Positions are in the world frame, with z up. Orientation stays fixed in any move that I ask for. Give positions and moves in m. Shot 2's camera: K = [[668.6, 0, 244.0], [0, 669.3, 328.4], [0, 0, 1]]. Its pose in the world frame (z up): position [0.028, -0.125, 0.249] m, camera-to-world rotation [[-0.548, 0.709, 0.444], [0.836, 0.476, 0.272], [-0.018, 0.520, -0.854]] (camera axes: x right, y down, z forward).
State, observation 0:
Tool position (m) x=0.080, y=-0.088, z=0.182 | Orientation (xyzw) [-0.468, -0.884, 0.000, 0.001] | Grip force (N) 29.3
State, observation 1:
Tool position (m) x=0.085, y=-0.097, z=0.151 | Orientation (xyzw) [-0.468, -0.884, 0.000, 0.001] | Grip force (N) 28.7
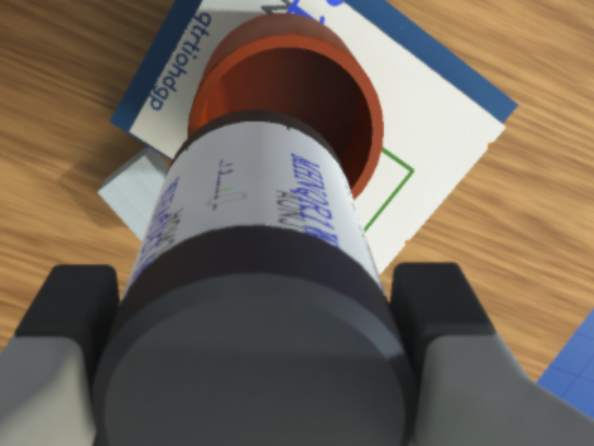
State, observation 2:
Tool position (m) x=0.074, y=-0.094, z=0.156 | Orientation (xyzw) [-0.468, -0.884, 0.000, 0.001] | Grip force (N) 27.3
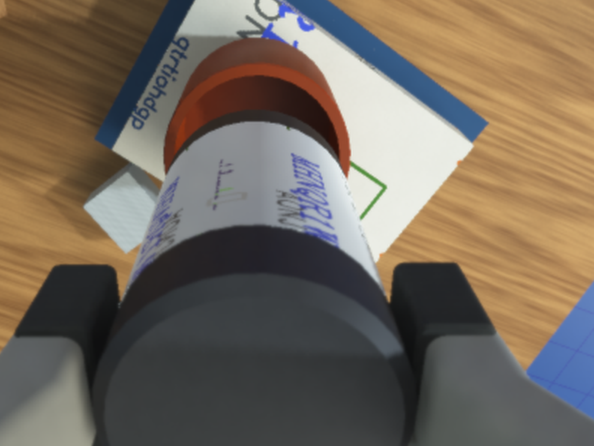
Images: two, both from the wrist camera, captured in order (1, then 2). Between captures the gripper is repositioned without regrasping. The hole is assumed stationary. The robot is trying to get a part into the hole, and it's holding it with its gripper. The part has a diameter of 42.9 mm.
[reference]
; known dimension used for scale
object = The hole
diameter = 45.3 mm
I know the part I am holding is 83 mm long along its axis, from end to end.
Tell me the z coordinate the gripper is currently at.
0.156
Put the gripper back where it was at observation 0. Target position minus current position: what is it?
x=0.006, y=0.006, z=0.026
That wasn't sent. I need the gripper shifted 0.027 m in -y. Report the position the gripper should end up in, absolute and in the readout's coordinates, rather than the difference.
x=0.074, y=-0.121, z=0.156
